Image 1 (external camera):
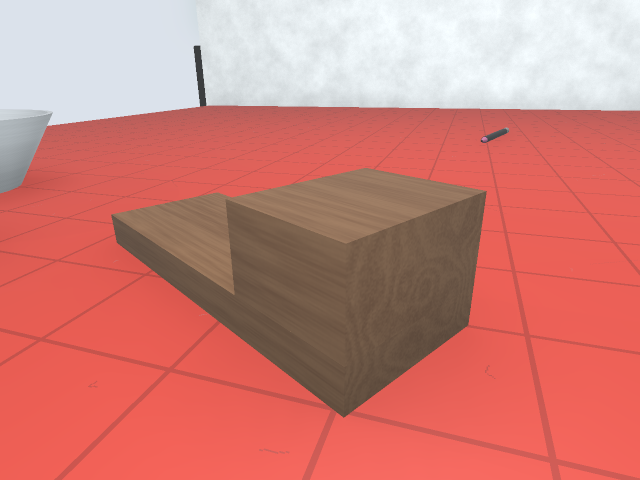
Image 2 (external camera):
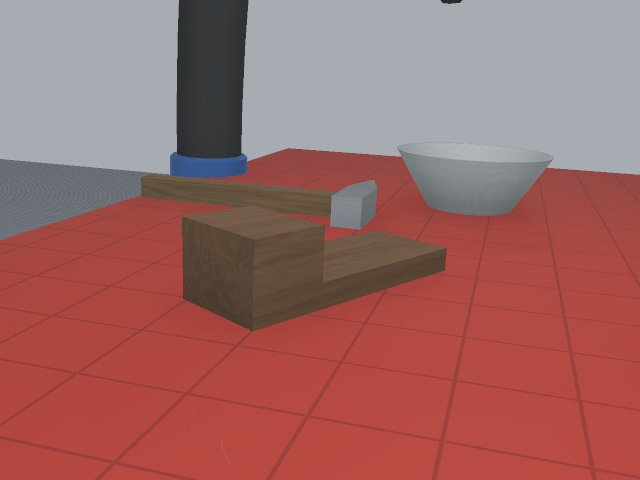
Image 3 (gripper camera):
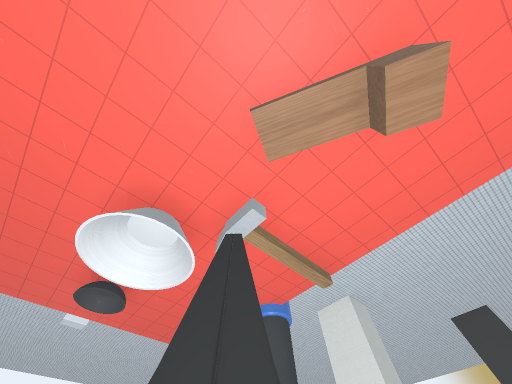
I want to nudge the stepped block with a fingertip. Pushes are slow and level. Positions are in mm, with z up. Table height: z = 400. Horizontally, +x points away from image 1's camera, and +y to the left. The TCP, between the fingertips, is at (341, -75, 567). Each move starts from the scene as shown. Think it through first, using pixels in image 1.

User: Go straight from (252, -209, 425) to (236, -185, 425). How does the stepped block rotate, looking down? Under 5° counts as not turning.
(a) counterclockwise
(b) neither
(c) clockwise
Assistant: Center of mass: (286, 254)
Path: (449, 228) to (390, 246)
Looking along the push, its line passes 33 mm left of the center of mass.
Pushing on the left turns it clockwise.
Answer: c

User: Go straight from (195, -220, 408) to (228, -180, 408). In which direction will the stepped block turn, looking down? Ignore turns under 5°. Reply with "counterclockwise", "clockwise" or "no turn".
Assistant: Center of mass: (286, 254)
Path: (549, 370) to (376, 305)
Looking along the push, its line passes 2 mm right of the center of mass.
That leaves almost no lever to turn it.
Answer: no turn

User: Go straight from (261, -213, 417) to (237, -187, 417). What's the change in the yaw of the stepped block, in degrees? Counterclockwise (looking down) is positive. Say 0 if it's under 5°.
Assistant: Center of mass: (286, 254)
Path: (450, 239) to (394, 266)
Looking along the push, its line passes 36 mm left of the center of mass.
Pushing on the left turns it clockwise.
Answer: -12

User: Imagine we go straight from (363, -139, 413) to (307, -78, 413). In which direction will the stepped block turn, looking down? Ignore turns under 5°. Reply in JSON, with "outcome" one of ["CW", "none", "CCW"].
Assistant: Center of mass: (286, 254)
Path: (284, 187) to (153, 217)
Looking along the push, its line passes 89 mm right of the center of mass.
Pushing on the right turns it counterclockwise.
Answer: {"outcome": "CCW"}

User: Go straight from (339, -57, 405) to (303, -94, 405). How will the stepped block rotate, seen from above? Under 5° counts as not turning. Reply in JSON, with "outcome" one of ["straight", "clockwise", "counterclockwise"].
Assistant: Center of mass: (286, 254)
Path: (139, 214) to (184, 235)
Looking along the push, its line passes 1 mm right of the center of mass.
That leaves almost no lever to turn it.
Answer: {"outcome": "straight"}
